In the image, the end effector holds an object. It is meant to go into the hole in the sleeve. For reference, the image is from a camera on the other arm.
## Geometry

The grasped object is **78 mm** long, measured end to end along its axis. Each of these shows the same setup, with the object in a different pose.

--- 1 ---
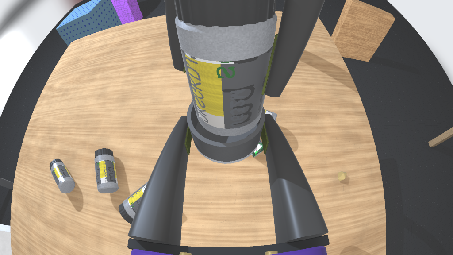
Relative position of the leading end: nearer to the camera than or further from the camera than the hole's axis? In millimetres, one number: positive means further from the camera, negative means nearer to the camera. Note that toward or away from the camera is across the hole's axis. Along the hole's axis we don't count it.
-1.2
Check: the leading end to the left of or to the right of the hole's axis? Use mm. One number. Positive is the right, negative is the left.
+2.1
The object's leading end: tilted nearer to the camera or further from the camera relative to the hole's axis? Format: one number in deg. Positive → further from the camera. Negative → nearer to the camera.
0

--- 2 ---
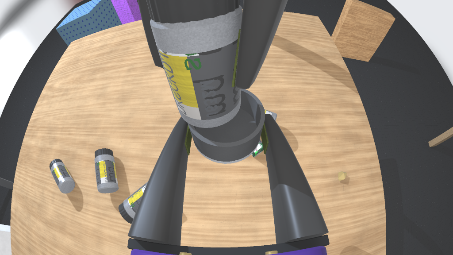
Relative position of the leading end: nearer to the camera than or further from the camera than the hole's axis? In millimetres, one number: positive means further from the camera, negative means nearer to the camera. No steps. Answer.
+6.2
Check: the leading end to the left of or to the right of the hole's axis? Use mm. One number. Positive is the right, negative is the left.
-10.4
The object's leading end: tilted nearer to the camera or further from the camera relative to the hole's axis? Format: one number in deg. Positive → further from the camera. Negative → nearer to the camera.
-1

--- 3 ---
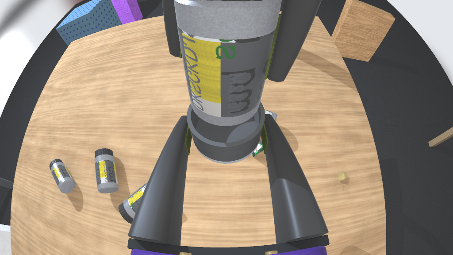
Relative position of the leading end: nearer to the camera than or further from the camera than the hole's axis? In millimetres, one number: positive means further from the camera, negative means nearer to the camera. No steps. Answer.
-0.1
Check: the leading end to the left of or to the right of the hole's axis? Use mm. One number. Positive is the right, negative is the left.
0.0
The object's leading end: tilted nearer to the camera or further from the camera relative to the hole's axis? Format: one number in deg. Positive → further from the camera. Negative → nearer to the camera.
+1

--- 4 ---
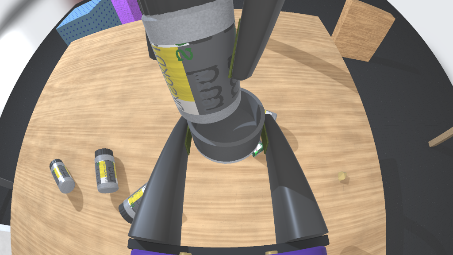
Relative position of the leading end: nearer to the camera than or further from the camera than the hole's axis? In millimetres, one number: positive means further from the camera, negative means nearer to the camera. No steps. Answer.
+5.9
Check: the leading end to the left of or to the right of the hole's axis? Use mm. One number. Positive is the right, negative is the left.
-10.3
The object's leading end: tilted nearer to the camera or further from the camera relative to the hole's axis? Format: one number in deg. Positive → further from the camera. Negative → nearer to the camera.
-3
